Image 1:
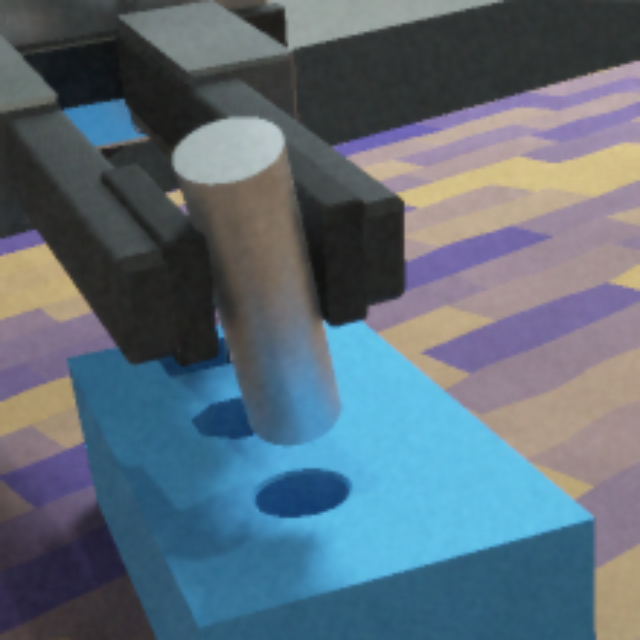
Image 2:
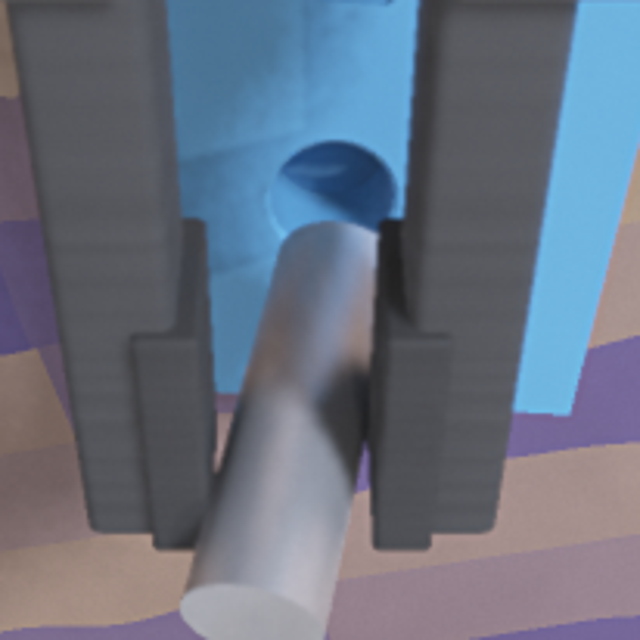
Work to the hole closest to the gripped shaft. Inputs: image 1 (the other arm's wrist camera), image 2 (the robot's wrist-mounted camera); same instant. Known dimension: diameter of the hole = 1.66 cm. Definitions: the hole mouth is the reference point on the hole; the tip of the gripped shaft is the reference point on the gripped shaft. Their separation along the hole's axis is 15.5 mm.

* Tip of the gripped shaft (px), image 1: [295, 411]
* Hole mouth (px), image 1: [301, 492]
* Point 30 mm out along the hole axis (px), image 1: [280, 331]
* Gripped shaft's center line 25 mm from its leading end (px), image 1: [266, 297]
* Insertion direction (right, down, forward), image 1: [0.10, 0.87, 0.48]
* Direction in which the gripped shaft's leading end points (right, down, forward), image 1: [0.16, 0.65, 0.74]
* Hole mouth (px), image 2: [332, 200]
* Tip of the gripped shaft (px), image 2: [339, 265]
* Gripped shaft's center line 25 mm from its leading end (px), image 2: [300, 423]
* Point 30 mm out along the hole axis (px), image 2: [338, 325]
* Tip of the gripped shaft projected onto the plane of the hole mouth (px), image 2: [336, 205]
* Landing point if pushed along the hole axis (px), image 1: [305, 492]
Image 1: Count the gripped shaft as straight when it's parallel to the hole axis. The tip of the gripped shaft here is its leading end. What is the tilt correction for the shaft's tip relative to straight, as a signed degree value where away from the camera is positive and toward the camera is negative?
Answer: -20°
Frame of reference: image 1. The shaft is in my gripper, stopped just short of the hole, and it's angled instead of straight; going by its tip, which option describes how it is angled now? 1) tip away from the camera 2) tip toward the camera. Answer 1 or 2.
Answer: 1
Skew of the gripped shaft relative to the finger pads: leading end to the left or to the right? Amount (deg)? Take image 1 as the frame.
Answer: 12° right
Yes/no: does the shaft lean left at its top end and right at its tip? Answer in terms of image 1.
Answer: yes
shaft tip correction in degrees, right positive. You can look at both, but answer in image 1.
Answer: -5
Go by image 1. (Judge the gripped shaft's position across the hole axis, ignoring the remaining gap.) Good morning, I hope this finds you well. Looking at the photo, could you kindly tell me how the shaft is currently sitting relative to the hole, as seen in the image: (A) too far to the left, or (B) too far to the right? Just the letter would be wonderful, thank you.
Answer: B
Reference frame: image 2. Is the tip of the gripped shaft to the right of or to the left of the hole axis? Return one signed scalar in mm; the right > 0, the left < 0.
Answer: 0
